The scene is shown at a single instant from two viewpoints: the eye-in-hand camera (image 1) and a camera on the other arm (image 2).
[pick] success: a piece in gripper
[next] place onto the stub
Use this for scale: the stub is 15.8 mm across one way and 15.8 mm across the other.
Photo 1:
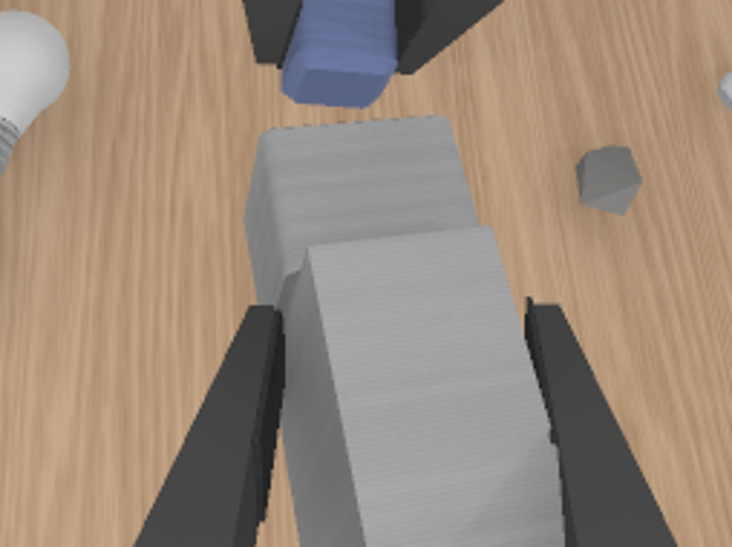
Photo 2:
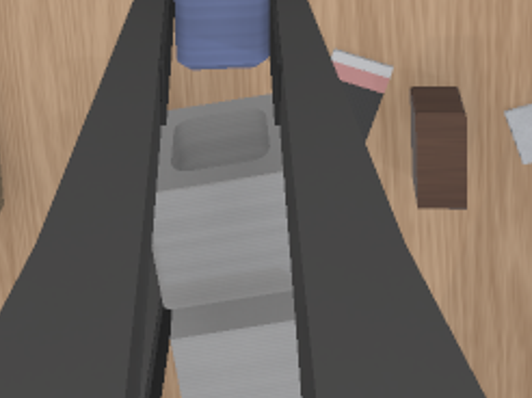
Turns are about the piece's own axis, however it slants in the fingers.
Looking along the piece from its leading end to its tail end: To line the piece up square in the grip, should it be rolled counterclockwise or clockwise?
Clockwise
